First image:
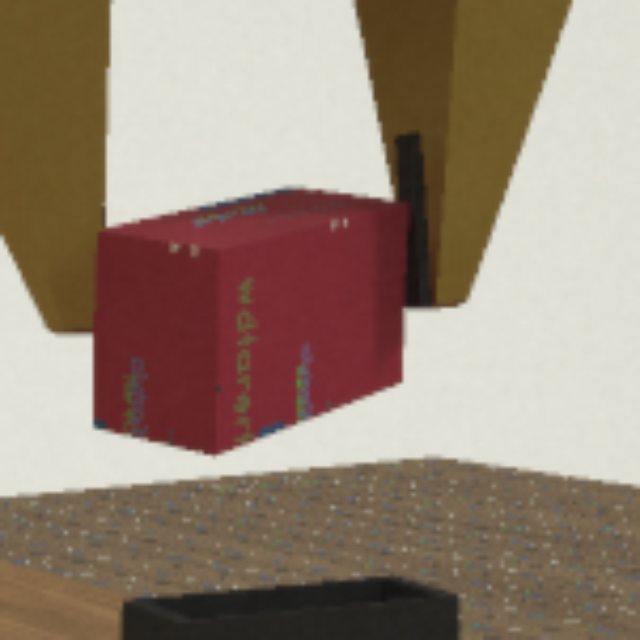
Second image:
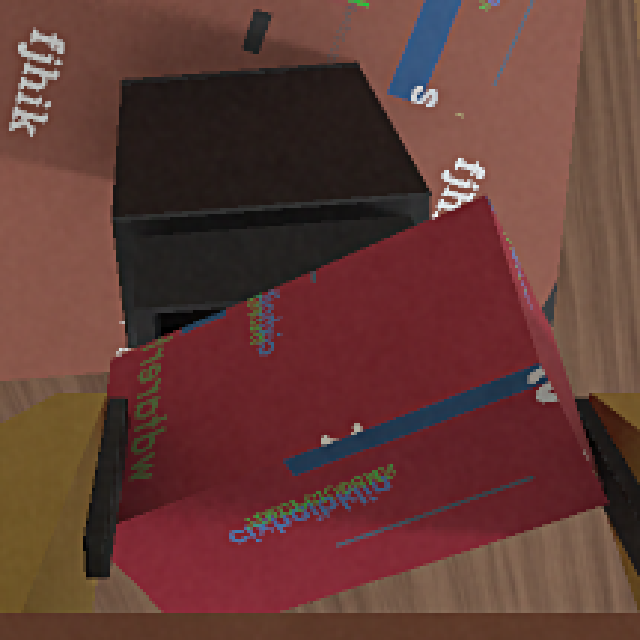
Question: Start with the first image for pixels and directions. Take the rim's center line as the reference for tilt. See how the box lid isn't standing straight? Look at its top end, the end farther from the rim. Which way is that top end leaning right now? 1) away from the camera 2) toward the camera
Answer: 2
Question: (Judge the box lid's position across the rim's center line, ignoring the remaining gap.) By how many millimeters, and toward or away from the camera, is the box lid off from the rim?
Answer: 14.6 mm away from the camera.
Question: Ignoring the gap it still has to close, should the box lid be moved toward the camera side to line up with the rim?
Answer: Yes
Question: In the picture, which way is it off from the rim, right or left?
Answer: left
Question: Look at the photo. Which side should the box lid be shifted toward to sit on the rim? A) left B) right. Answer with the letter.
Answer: B
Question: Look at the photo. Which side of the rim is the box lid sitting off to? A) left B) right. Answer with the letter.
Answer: A
